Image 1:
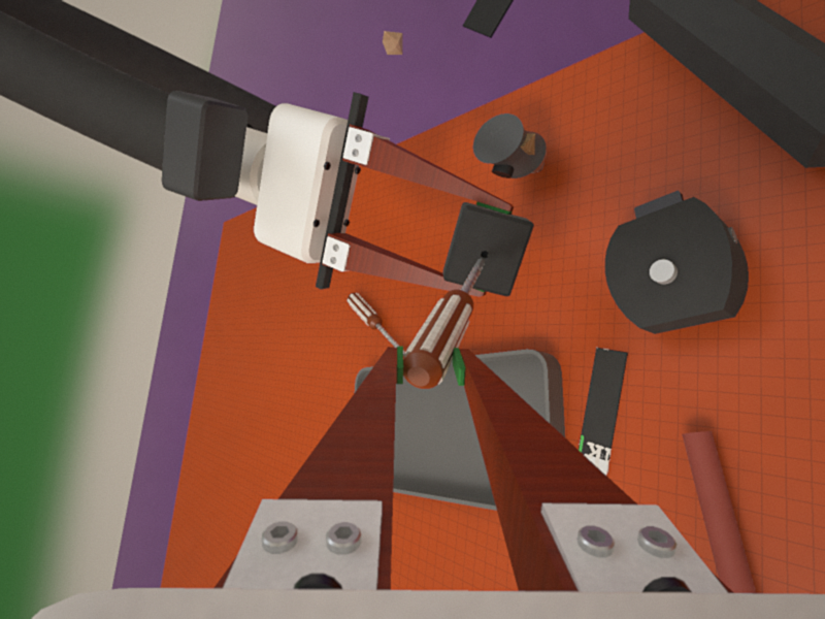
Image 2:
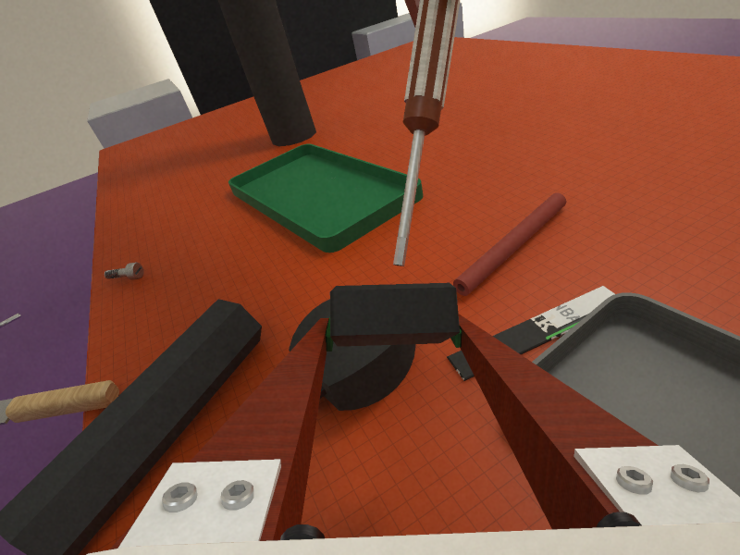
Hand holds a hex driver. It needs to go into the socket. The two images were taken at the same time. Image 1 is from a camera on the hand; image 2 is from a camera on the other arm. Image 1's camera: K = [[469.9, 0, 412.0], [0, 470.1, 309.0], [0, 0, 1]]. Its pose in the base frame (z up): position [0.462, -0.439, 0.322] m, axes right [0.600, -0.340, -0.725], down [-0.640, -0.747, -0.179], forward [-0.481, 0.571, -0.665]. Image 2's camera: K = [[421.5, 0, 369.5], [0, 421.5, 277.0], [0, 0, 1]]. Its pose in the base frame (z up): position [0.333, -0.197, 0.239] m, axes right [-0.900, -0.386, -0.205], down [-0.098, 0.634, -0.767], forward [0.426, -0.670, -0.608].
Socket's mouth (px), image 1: (484, 254)
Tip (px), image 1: (481, 261)
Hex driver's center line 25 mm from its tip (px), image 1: (471, 280)
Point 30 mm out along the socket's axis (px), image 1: (492, 268)
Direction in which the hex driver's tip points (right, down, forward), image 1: [0.31, -0.42, 0.86]
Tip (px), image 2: (398, 265)
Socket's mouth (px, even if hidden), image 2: (393, 293)
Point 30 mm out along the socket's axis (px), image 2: (389, 214)
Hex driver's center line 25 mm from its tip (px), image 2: (409, 196)
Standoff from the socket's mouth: 9.6 mm
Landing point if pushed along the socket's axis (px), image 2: (400, 292)
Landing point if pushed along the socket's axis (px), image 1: (479, 257)
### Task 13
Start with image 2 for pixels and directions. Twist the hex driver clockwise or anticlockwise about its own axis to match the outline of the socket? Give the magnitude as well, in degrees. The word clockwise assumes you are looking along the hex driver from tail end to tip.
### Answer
Hard to tell from this view: somewhere between 12 deg clockwise and 19 deg anticlockwise. A closer look or another angle would help.
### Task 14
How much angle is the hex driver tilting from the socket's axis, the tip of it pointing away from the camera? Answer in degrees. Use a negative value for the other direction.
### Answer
+13
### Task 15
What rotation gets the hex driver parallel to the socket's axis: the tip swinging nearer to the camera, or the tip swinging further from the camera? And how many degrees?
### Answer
13 deg nearer
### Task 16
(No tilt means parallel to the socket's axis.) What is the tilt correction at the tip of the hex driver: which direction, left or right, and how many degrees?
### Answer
Right, 12°
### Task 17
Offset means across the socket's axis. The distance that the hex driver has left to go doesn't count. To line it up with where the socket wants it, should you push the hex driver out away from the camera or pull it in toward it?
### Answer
Push out
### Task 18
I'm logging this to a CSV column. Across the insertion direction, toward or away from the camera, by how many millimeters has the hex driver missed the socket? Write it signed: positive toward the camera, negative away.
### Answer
2.0
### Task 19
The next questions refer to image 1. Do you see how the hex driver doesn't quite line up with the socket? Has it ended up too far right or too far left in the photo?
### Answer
It's ended up too far left.
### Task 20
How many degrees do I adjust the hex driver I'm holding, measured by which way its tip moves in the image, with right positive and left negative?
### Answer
-16°
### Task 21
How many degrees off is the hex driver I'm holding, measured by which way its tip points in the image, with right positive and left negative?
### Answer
16°
